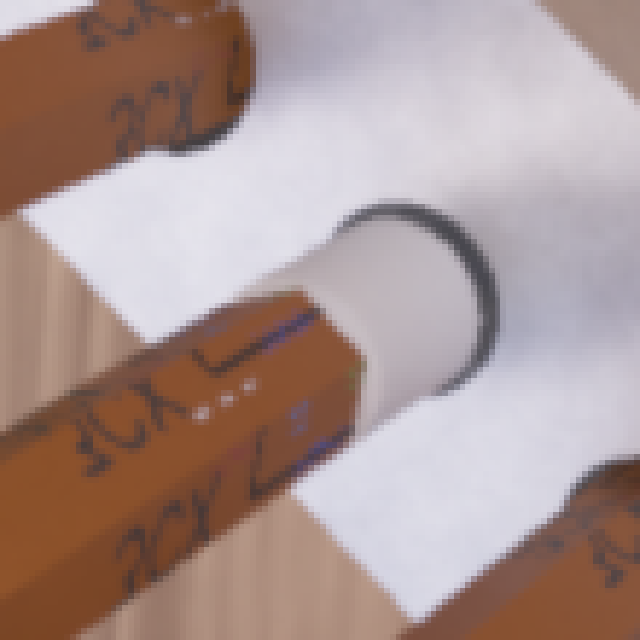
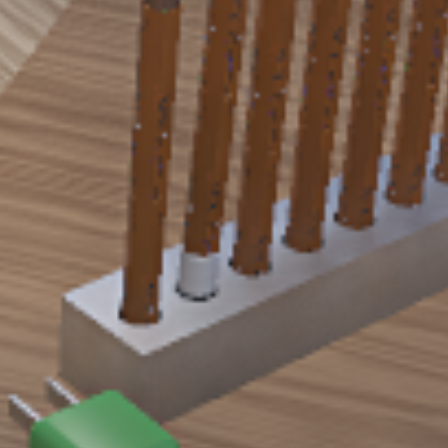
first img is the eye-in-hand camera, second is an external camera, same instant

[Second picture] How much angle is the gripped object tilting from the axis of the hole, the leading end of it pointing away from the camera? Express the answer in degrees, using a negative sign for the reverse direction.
0.7

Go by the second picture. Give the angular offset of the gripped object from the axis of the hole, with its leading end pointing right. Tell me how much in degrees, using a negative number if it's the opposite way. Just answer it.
-1.3
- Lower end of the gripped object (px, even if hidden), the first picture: [404, 301]
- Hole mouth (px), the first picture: [406, 300]
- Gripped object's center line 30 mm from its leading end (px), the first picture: [117, 481]
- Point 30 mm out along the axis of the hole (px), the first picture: [124, 467]
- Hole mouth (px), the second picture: [195, 288]
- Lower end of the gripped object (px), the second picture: [195, 288]
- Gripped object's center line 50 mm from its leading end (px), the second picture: [214, 127]
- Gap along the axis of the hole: 0.3 mm
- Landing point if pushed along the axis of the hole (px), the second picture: [195, 288]
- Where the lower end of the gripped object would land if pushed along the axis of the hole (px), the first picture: [406, 300]

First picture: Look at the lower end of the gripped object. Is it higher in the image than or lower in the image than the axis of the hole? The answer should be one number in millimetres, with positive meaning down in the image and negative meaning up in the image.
0.0
